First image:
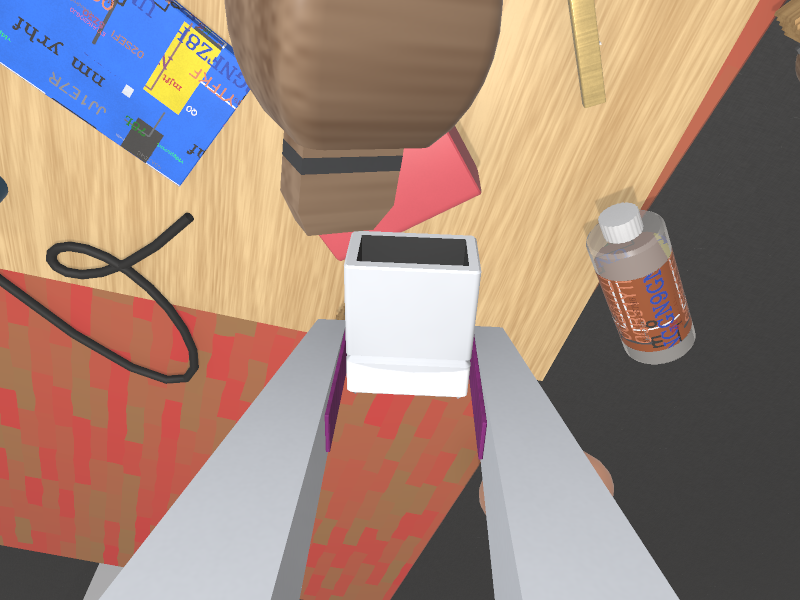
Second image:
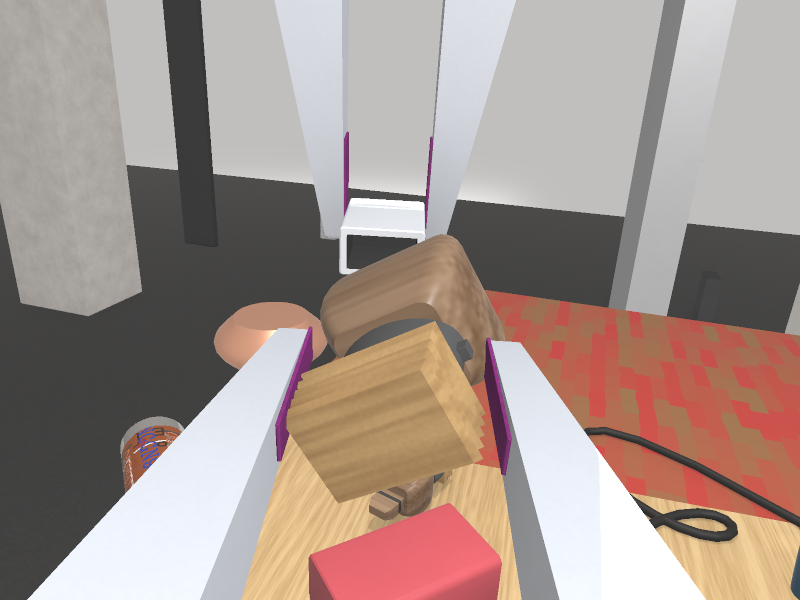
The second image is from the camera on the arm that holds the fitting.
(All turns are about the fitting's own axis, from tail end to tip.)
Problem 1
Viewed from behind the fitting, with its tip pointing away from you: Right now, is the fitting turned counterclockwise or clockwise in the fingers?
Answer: Counterclockwise
